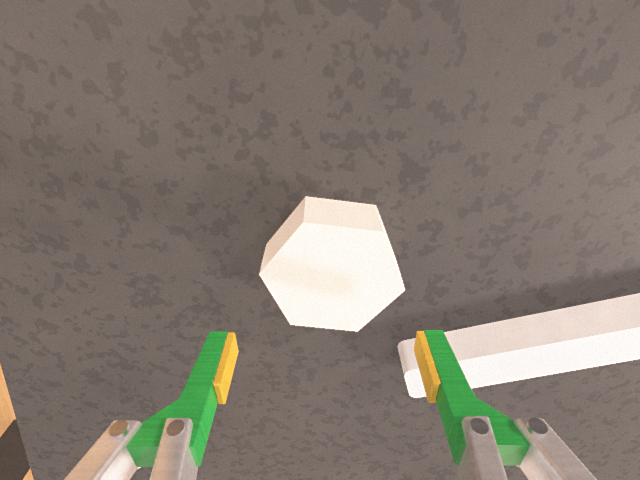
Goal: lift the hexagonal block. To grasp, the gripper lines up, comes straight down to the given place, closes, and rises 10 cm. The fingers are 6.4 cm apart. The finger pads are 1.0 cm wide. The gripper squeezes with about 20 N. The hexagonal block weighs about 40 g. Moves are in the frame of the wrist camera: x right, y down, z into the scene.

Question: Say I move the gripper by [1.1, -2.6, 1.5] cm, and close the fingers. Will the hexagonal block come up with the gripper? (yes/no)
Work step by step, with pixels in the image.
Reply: Open fingertips: [271, 267] and [431, 265]
Their height above the table: 1.3 cm
Way in: a finger hits the hexagonal block at [269, 288].
Answer: no
